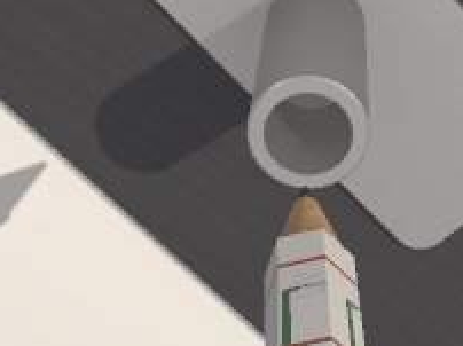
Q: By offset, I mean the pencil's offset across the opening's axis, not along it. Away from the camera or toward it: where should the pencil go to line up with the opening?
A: Away from it
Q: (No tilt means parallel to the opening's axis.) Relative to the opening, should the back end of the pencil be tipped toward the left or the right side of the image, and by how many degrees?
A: Toward the left side, 3 degrees
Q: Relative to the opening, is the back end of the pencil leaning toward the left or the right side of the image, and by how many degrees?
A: Toward the right side, 3 degrees
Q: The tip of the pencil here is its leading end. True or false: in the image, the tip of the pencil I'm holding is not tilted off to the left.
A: False
